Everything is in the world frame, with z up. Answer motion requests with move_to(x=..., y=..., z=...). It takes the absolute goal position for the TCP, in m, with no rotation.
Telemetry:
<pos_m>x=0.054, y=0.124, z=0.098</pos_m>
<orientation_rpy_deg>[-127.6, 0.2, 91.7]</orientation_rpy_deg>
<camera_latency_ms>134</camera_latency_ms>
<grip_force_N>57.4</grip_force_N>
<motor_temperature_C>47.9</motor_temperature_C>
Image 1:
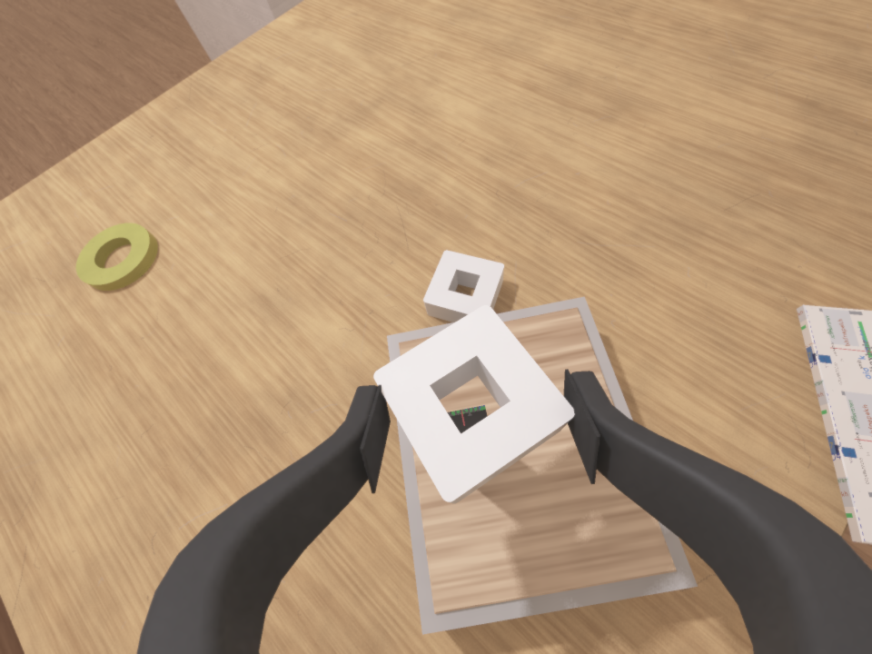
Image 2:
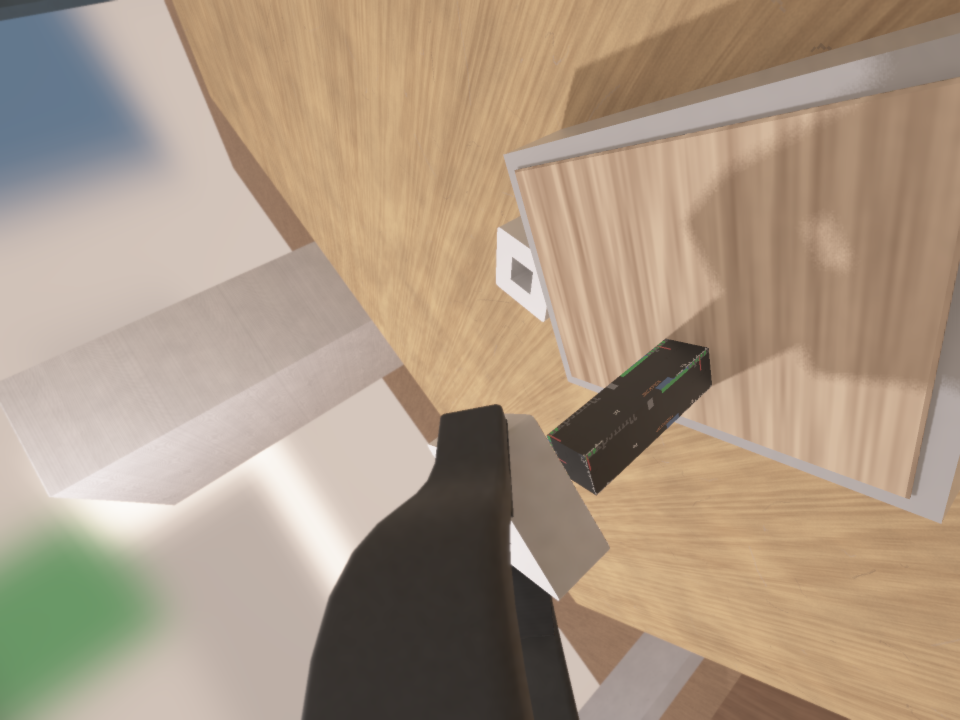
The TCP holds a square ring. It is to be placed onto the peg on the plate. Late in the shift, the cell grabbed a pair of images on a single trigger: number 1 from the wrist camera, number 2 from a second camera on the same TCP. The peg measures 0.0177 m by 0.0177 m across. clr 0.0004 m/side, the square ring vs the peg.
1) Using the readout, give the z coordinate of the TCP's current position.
0.098 m

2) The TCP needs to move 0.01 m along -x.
move_to(x=0.044, y=0.124, z=0.098)
